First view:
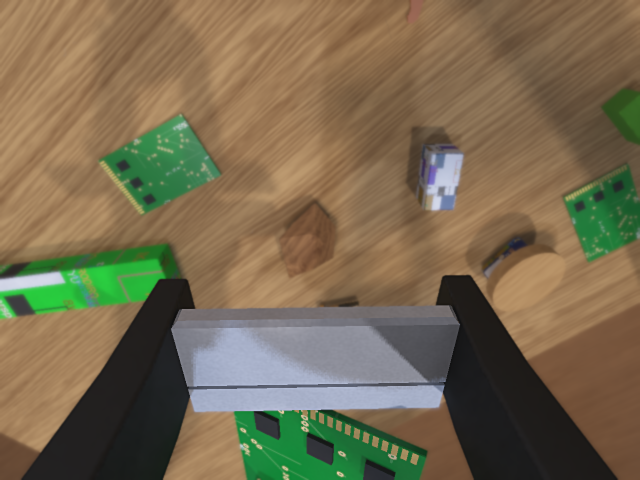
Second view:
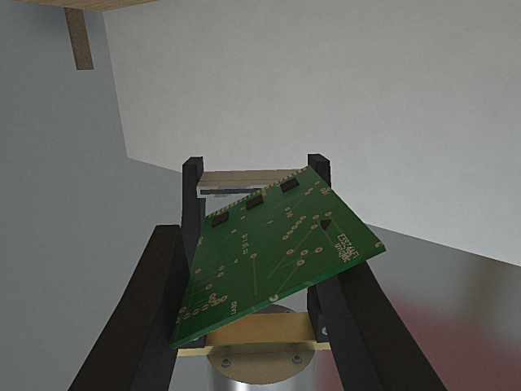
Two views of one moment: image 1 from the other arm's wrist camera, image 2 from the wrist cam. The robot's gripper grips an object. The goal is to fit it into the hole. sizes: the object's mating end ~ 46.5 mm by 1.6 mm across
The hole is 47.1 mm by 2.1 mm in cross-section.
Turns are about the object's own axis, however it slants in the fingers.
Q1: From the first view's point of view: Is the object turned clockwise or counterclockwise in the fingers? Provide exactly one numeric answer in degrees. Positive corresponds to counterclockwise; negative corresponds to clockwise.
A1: -26
